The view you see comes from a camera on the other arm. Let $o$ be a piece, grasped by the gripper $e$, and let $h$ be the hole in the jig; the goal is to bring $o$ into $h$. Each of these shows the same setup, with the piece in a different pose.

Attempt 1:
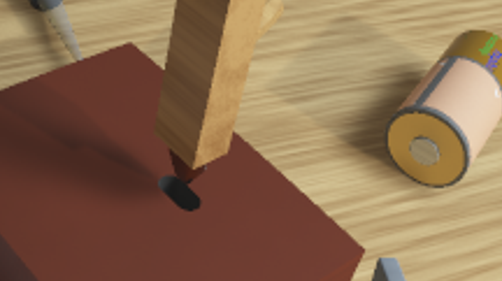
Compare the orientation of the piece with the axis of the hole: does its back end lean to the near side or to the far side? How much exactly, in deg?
0°
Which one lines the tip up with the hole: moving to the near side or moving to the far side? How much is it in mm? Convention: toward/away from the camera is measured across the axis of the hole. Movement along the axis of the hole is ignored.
0 mm
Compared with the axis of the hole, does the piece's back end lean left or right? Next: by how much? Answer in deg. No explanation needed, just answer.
0°
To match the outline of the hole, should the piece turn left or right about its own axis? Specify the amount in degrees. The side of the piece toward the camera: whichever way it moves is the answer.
0°
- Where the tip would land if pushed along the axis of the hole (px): (179, 192)
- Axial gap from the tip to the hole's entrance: 5 mm

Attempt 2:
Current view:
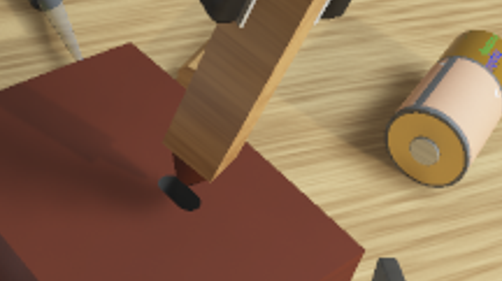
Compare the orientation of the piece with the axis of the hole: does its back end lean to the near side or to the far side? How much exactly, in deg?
Near side, 7°
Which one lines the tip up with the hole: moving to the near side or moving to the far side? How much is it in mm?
Far side, 2 mm
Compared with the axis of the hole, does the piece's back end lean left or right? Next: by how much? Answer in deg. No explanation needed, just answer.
Right, 10°
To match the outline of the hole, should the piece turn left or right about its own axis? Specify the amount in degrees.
Left, 15°
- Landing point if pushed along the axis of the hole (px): (179, 198)
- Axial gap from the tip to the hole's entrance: 6 mm

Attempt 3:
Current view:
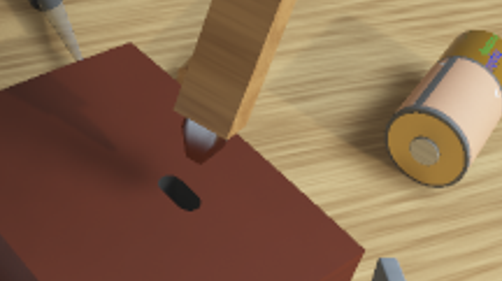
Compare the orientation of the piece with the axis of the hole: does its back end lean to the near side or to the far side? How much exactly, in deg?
Far side, 12°
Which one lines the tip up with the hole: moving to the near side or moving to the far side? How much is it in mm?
0 mm
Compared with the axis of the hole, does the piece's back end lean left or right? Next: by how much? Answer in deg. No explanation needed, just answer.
Right, 7°
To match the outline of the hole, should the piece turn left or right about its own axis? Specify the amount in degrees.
Left, 18°
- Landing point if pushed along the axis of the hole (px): (186, 195)
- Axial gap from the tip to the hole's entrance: 12 mm

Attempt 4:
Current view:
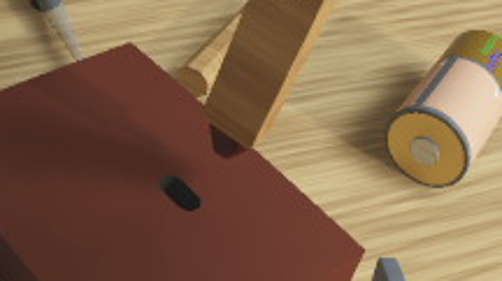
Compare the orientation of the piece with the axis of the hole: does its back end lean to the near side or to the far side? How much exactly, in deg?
Near side, 4°
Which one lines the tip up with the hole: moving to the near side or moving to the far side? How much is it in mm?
Near side, 7 mm
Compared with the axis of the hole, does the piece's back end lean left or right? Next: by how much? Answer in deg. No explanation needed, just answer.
Right, 7°
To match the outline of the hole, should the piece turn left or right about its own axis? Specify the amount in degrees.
Left, 17°
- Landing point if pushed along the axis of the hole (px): (214, 180)
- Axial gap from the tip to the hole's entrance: 9 mm
